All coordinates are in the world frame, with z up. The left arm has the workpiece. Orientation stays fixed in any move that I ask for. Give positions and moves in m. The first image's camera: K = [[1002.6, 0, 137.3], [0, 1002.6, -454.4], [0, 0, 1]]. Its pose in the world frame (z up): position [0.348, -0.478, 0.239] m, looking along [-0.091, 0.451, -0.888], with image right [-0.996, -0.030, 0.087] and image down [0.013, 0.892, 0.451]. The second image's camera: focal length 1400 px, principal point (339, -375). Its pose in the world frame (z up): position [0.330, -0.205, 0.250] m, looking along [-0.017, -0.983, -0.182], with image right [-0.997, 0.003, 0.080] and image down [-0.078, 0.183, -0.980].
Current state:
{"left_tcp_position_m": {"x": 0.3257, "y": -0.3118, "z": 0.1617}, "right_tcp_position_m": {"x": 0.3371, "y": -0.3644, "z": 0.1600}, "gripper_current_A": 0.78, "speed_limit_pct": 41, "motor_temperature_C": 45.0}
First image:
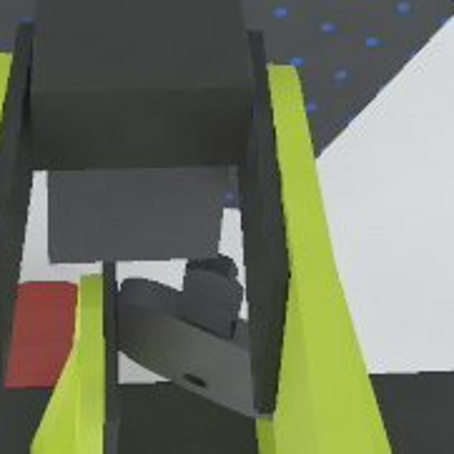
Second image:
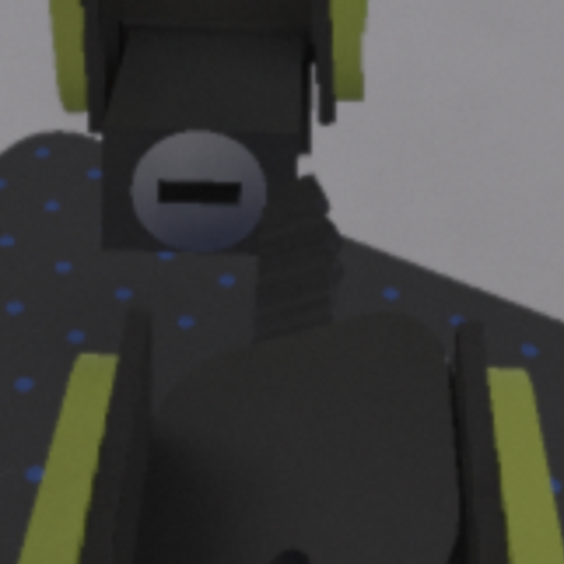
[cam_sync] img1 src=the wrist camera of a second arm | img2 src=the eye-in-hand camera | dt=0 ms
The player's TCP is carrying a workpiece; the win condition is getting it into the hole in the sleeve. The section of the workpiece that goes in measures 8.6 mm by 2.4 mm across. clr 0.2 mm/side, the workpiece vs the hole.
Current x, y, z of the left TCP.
{"x": 0.3257, "y": -0.3118, "z": 0.1617}
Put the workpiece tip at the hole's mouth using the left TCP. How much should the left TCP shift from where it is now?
{"x": 0.0113, "y": -0.0059, "z": -0.0056}
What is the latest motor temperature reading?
45.0 C
